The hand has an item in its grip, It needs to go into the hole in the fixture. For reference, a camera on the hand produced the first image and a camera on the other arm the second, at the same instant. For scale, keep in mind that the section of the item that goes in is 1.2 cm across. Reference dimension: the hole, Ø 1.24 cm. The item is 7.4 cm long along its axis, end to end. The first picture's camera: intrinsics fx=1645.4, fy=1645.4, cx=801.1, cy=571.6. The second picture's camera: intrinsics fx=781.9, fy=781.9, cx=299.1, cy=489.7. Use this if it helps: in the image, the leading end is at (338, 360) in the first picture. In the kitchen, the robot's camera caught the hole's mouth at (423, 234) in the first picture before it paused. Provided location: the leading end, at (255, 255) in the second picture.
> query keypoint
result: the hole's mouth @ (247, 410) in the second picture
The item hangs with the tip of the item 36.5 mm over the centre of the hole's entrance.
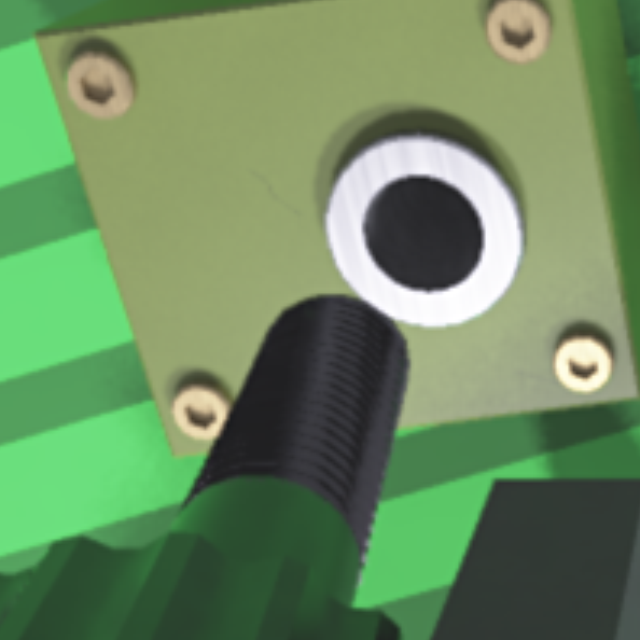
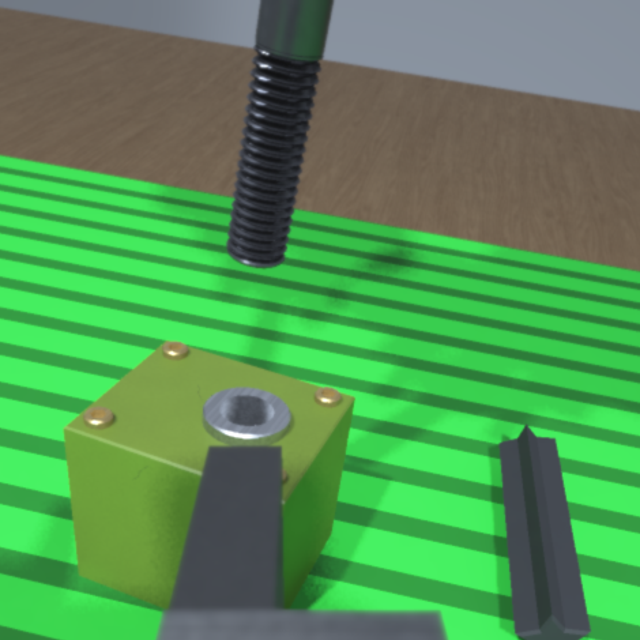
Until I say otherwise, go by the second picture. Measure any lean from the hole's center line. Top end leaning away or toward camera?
toward
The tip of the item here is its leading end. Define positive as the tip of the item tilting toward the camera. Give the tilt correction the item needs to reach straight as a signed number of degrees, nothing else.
2
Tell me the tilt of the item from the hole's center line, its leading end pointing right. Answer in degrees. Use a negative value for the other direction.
-5
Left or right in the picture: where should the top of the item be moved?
Left
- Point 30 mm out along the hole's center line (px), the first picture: (363, 333)
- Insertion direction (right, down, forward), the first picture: [-0.03, -0.46, 0.89]
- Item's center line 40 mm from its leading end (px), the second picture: (292, 28)
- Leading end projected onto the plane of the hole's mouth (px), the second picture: (244, 409)
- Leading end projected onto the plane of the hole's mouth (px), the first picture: (416, 234)
